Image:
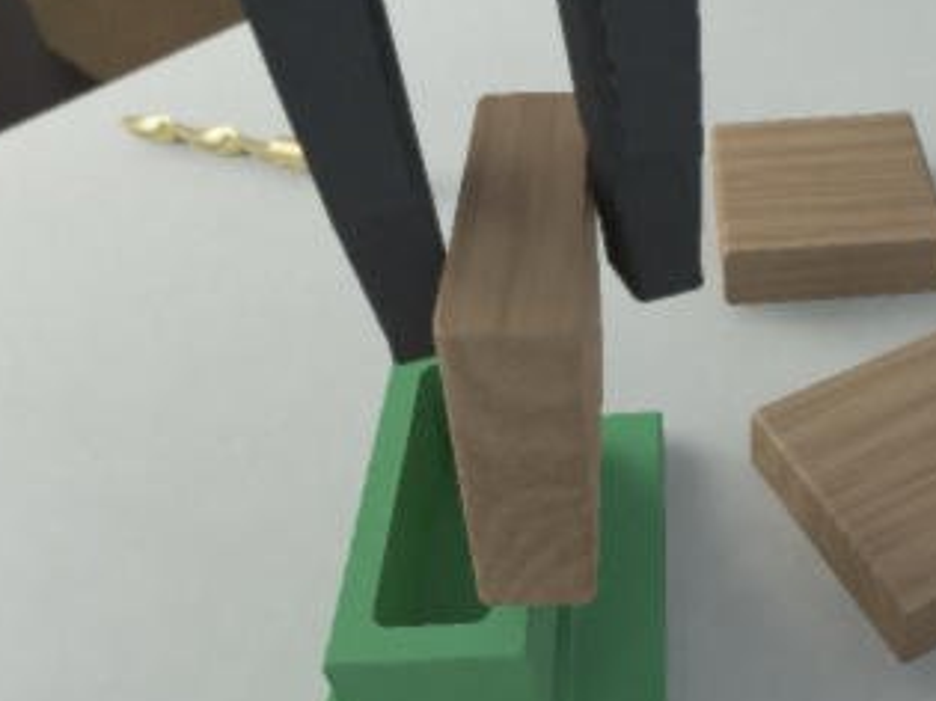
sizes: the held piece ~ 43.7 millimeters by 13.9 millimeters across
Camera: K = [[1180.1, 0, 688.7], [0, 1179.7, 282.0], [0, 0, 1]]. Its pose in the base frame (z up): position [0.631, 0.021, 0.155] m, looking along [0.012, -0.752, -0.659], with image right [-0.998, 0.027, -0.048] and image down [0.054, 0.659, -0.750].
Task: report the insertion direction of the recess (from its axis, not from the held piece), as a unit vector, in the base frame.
[0.00, 0.00, -1.00]

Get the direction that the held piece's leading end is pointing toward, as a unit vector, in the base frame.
[0.06, 0.02, -1.00]

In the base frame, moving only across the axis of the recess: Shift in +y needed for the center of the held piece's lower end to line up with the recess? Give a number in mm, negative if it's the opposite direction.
-1

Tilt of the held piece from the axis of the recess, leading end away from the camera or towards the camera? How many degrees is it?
towards, 0.1°

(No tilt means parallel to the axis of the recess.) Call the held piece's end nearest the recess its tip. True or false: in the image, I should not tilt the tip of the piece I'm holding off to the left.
True

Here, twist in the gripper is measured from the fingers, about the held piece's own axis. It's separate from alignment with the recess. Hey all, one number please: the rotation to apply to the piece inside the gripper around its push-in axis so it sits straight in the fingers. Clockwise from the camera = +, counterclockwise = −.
-16.1°

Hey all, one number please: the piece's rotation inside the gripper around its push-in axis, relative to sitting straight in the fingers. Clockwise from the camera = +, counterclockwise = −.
16.1°

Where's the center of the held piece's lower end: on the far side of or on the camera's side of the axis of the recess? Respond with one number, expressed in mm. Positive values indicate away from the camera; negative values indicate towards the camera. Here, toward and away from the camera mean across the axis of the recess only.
-4

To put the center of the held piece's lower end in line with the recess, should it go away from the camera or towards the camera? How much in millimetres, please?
away, 4 mm

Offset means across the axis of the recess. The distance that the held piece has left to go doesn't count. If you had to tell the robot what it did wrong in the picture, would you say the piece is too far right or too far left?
I'd say it's too far right.

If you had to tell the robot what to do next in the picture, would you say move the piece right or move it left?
I'd say move it left.

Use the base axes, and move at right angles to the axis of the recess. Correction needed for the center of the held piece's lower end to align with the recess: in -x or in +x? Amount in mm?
+x, 13 mm

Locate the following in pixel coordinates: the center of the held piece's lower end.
(547, 464)

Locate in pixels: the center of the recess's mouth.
(452, 480)

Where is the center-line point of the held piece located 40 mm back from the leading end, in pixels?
(524, 220)

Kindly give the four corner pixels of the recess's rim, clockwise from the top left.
(422, 364), (520, 359), (490, 622), (368, 628)

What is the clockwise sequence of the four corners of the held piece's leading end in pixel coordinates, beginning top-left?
(508, 350), (604, 349), (596, 605), (477, 608)

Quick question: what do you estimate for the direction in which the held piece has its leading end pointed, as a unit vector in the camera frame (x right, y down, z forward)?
[-0.01, 0.76, 0.64]

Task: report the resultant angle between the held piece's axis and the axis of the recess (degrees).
3.8°
